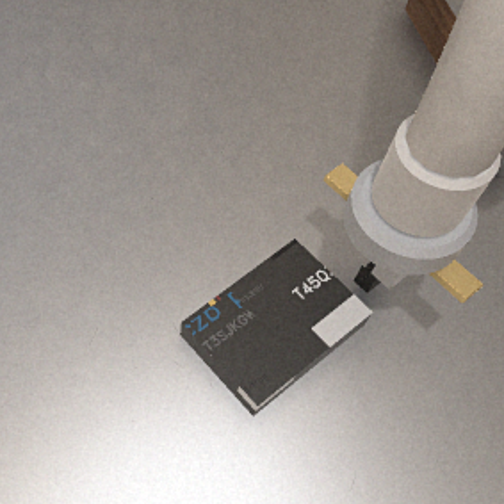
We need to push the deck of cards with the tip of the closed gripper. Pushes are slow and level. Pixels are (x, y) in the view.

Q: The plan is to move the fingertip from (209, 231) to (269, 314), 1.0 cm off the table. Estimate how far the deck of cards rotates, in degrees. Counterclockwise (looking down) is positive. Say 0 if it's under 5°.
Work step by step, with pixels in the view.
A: In the view, it goes mostly down.
The center of mass is at (274, 323).
The push's line passes through the center of mass.
Pushing down, through the center of mass, slides it with almost no turn.
Answer: 0
